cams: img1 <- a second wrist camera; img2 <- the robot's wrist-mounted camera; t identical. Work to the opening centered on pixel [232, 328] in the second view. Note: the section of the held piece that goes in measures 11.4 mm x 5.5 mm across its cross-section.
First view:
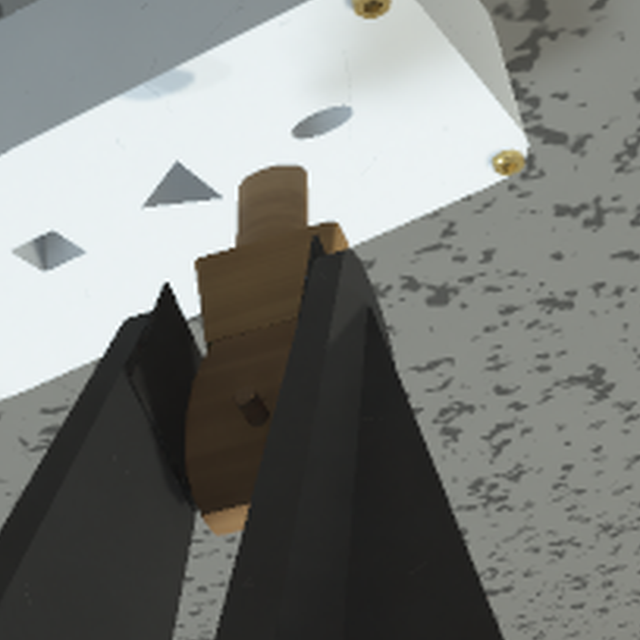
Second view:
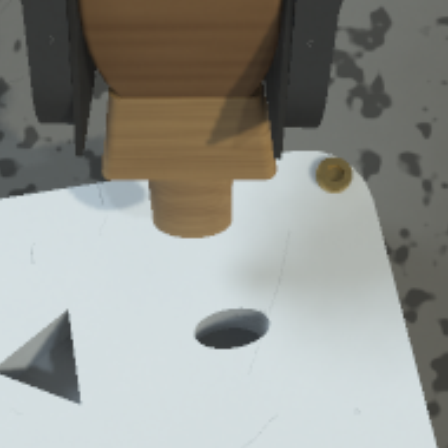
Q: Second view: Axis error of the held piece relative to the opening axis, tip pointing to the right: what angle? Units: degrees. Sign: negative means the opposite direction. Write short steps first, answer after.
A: Tip at (192, 222)
30 mm back along its center line: (185, 94)
If it were straight, that would be at (197, 147)
The difference has a component of 11.3 px to the left
At about 8.57 px/mm, that's 11.3 / 8.57 = 1.3 mm
Its tail end leans asin(1.3 / 30) = 2° that way, so its tip points to the right
Answer: 2

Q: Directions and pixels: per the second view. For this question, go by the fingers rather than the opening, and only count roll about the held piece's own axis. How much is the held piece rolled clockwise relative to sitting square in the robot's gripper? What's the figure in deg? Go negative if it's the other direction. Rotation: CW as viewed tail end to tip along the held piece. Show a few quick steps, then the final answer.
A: Across its tip, its midline runs from (155, 222) to (229, 222)
Square in the fingers, that would run from (155, 222) to (229, 222)
So it's rolled about 0°
Answer: 0

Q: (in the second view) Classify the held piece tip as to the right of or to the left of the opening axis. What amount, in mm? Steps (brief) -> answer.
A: Tip at (192, 222), opening at (232, 328)
Gap along the axis ≈ 17.0 mm
Pushed straight in, it lands at (190, 253)
Its miss has a component of 40.8 px to the left
Scale that way ≈ 6.37 px/mm
Offset = 40.8 / 6.37 = 6.4 mm
Answer: Left, 6.4 mm

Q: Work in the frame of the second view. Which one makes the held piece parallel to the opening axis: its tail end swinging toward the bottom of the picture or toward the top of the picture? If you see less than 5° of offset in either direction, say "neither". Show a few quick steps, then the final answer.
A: Tip at (192, 222)
30 mm back along its center line: (185, 94)
If it were straight, that would be at (197, 147)
The difference has a component of 56.1 px toward the top of the picture
At about 7.92 px/mm, that's 56.1 / 7.92 = 7.1 mm
Its tail end leans asin(7.1 / 30) = 14° that way, so its tip points toward the bottom of the picture
Answer: Down

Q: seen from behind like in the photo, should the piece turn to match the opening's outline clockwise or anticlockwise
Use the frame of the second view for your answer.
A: anticlockwise

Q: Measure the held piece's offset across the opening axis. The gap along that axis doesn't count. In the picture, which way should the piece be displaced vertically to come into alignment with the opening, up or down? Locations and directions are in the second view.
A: Down

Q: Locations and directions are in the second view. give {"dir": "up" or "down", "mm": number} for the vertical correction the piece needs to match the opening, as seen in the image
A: {"dir": "down", "mm": 12.0}
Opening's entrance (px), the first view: (322, 122)
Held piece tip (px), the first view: (273, 179)
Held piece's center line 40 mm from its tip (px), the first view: (269, 382)
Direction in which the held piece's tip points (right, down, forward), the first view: [-0.07, -0.65, 0.76]
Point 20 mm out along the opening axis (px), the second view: (240, 300)
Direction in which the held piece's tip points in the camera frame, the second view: [0.03, 0.57, 0.82]
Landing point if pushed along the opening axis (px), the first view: (260, 95)

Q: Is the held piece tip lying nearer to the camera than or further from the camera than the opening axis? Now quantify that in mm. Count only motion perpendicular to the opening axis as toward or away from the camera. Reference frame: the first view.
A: Nearer, 9.9 mm

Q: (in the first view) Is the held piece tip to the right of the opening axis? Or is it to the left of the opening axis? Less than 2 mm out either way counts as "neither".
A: Left

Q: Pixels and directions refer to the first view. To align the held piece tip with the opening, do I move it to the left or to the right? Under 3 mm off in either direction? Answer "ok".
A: Right
